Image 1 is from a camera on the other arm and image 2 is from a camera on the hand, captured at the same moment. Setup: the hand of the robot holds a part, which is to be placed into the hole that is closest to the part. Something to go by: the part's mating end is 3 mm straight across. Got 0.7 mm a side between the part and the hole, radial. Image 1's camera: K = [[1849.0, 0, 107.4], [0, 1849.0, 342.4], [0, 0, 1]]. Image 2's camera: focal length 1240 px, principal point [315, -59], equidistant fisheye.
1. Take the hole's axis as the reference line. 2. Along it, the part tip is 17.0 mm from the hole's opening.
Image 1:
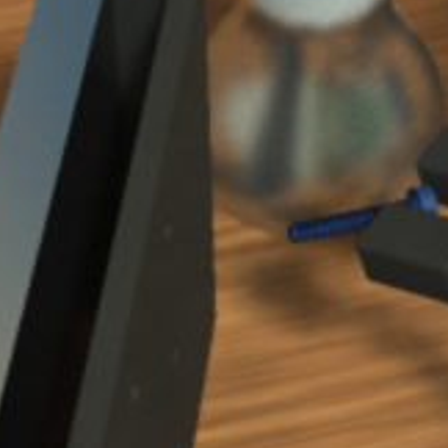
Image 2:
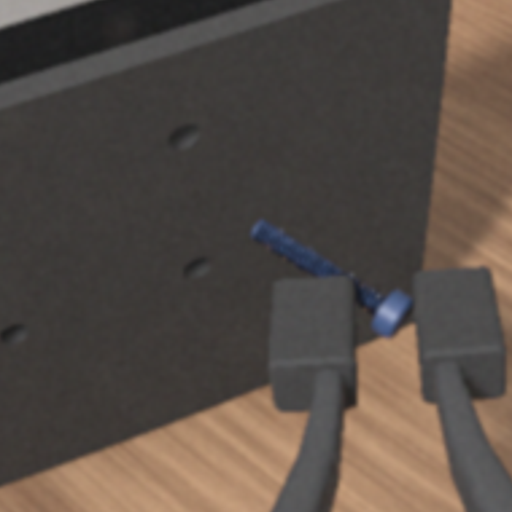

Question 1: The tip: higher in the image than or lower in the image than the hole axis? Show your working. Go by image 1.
Tip at [290, 234], hole at [167, 229]
Gap along the axis ≈ 17.0 mm
Pushed straight in, it lands at [170, 224]
Its miss has a component of 6.2 px toward the top of the picture
Scale that way ≈ 7.14 px/mm
Offset = 6.2 / 7.14 = 0.9 mm
Answer: higher
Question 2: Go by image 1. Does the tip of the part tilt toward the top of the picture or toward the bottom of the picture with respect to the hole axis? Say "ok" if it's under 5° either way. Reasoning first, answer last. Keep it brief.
Tip at [290, 234]
20 mm back along its center line: [422, 205]
If it were straight, that would be at [435, 246]
The difference has a component of 39.9 px toward the top of the picture
At about 7.16 px/mm, that's 39.9 / 7.16 = 5.6 mm
Its back end leans asin(5.6 / 20) = 16° that way, so its tip points toward the bottom of the picture
Answer: down
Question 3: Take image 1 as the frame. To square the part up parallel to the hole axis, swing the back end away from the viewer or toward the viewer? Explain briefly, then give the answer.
If it were straight, the part would be seen about 86° from end-on
It's seen about 109° from end-on
Its back end leans 109 - 86 = 23° away from the viewer, so its tip points toward the viewer
Answer: toward
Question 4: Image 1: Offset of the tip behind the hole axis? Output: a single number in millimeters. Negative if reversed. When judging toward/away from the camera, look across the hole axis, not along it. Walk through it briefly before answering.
Image 1: tip at [290, 234], hole at [167, 229]
Image 2: tip at [258, 229], hole at [183, 137]
Let g be the gap along the axis, d the offset away from image 1's camera, and s the offset downward in image 1
s ≈ -0.9 mm
In image 1 it looks 17.2 mm out along the axis: 0.99 g + 0.13 d = 17.2
In image 2 it looks 14.4 mm out along the axis: 0.76 g + 0.59 d + 0.27 s = 14.4
Solving: g = 17.0 mm, d = 2.9 mm
Answer: +2.9
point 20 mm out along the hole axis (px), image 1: [310, 242]
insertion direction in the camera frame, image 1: [-0.98, -0.09, 0.16]
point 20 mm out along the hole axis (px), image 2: [248, 245]
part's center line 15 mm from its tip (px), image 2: [358, 293]
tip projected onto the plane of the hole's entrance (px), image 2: [202, 139]
